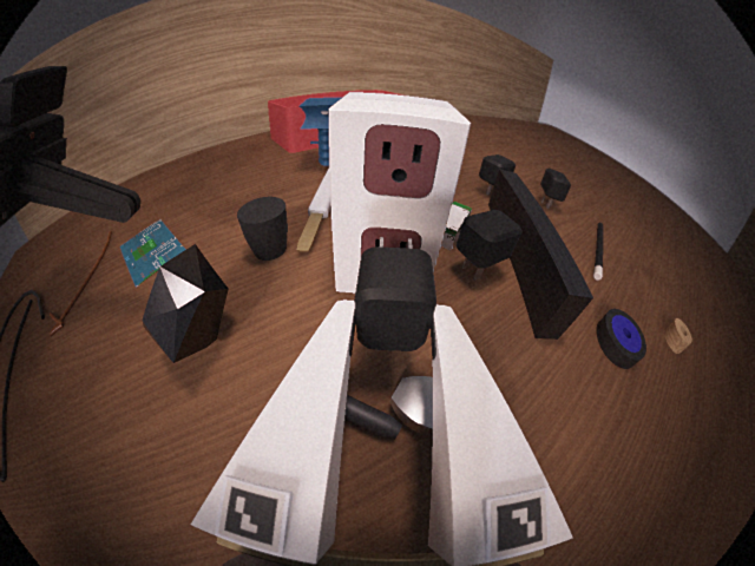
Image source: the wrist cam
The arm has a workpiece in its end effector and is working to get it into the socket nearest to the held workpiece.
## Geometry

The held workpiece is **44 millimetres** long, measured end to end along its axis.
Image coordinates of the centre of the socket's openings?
(389, 254)
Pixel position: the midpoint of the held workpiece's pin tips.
(394, 251)
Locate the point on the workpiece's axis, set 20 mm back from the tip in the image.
(394, 281)
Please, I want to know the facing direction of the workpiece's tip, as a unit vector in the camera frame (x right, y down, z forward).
[0.06, -0.72, 0.69]
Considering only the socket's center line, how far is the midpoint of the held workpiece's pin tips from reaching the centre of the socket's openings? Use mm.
11.0 mm
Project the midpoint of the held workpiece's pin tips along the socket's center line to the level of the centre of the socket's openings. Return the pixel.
(395, 237)
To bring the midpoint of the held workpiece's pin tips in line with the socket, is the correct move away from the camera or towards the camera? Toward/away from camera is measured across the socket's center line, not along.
Away
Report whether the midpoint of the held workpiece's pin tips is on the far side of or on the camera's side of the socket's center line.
Camera's side
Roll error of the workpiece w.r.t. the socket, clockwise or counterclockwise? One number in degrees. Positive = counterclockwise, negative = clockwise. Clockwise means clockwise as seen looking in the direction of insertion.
3
